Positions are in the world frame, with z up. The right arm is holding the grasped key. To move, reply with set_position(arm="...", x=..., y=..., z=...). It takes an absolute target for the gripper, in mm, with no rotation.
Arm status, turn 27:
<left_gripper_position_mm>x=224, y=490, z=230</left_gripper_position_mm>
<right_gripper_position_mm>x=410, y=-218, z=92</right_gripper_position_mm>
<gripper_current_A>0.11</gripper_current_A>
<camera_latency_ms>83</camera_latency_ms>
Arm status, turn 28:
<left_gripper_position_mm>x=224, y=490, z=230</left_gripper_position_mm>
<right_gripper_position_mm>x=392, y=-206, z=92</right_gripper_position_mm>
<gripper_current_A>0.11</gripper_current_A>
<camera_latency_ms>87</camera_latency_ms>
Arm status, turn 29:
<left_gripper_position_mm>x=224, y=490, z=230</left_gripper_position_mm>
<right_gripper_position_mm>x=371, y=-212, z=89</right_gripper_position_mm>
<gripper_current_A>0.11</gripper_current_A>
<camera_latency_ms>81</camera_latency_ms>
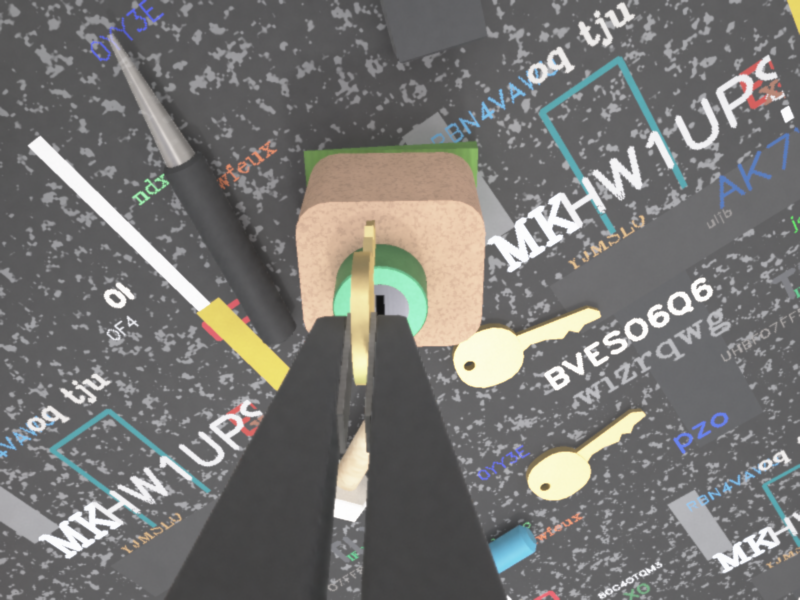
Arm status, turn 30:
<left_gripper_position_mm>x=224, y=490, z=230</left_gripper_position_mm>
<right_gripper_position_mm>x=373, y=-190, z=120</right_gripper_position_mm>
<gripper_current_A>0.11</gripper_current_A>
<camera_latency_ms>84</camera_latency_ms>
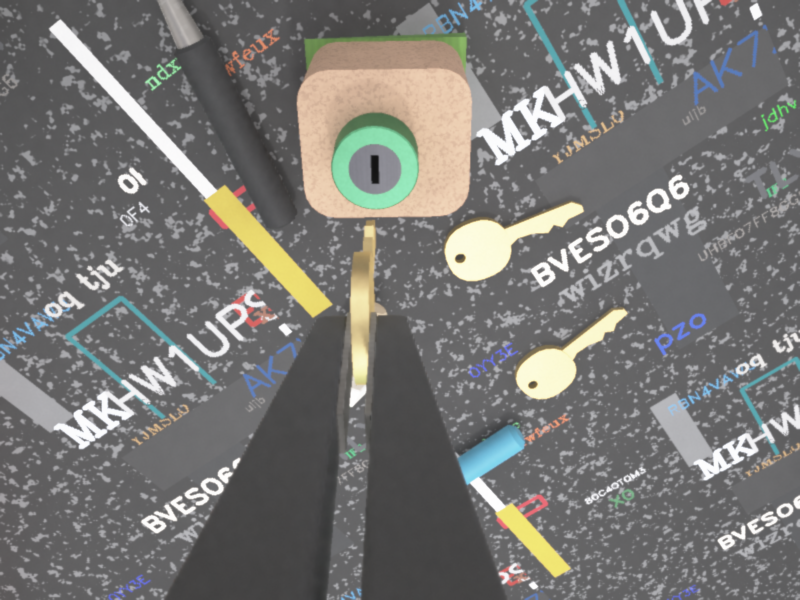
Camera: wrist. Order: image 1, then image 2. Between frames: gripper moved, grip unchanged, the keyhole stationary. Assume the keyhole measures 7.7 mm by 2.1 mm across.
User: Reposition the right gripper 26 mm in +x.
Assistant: set_position(arm="right", x=399, y=-190, z=120)
